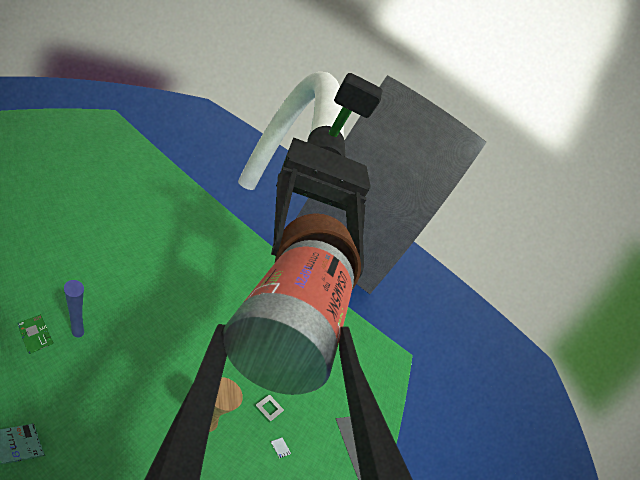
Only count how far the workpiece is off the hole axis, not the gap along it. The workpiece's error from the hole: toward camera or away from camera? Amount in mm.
Toward camera, 1 mm.
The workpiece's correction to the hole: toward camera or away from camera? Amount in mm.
Away from camera, 1 mm.
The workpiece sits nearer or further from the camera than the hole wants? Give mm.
Nearer, 1 mm.
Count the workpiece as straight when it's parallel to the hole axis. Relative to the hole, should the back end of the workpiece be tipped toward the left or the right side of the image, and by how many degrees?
Toward the right side, 17 degrees
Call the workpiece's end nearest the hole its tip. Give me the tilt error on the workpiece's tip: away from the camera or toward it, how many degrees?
Away from the camera, 2°
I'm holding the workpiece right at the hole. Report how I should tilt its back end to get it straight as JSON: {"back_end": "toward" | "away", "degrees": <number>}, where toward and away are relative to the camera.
{"back_end": "away", "degrees": 2}
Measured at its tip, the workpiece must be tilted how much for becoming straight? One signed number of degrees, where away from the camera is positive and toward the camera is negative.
-2°
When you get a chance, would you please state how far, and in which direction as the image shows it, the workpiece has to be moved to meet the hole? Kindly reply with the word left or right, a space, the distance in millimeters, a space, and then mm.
right 3 mm
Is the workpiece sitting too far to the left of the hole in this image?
Yes
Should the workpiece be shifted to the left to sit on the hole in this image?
No
